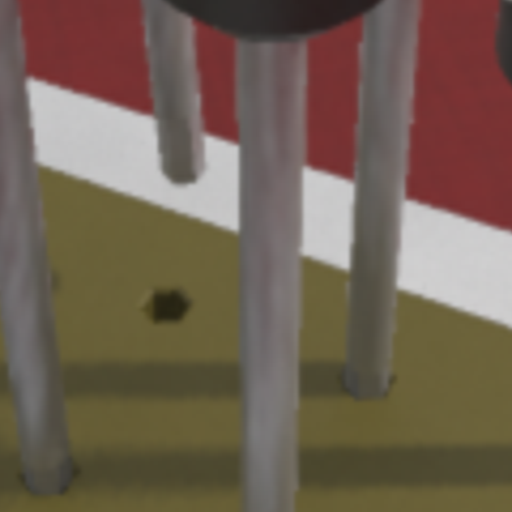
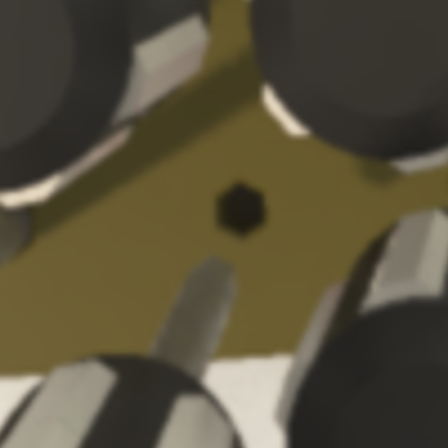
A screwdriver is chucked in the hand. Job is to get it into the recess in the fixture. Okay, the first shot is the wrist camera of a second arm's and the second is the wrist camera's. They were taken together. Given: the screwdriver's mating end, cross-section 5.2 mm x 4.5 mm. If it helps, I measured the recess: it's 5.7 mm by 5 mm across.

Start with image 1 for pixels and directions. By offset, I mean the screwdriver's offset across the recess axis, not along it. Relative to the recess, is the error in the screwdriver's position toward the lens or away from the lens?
Away from the lens
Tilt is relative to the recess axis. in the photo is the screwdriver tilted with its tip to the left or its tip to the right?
right
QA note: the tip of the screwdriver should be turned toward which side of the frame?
Left
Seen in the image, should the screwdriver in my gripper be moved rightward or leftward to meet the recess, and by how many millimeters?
Leftward, 2.8 mm
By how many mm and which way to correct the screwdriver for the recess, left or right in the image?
2.8 mm left
